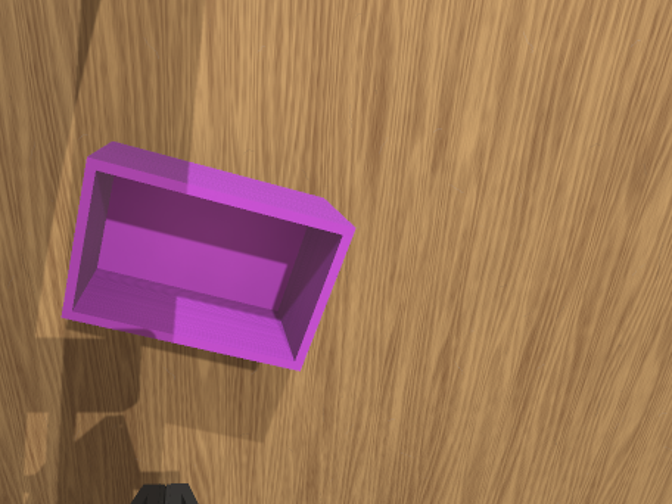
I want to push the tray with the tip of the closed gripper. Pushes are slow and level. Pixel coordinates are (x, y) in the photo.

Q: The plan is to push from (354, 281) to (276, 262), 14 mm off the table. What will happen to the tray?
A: It slides along with almost no turn.
